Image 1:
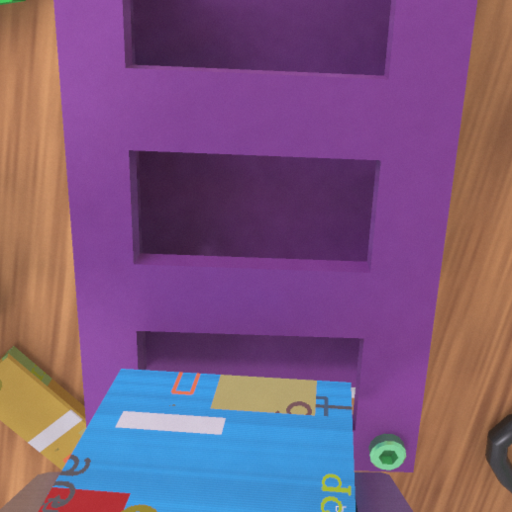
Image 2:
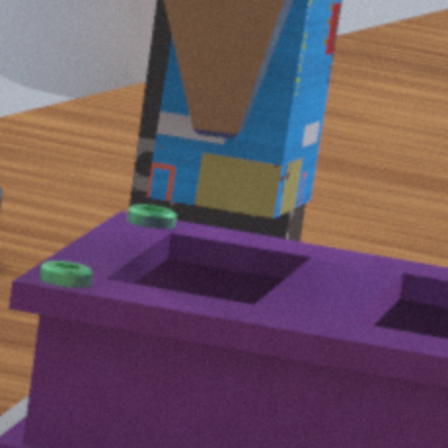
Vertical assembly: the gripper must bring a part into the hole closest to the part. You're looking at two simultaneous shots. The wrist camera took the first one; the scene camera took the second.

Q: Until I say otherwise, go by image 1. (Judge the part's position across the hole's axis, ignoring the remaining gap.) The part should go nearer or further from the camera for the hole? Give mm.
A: Further, 1.0 mm.

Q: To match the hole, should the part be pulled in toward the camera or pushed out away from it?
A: Pushed out

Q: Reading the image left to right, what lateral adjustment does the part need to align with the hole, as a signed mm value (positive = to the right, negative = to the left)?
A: +1.6 mm

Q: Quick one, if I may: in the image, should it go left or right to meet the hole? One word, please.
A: right

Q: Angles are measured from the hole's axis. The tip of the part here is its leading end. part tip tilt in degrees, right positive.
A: 5

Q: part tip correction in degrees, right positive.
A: -5

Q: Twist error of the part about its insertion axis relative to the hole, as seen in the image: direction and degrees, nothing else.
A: counterclockwise 3°

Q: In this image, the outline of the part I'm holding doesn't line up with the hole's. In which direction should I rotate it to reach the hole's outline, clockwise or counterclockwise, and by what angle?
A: Clockwise, 3°.
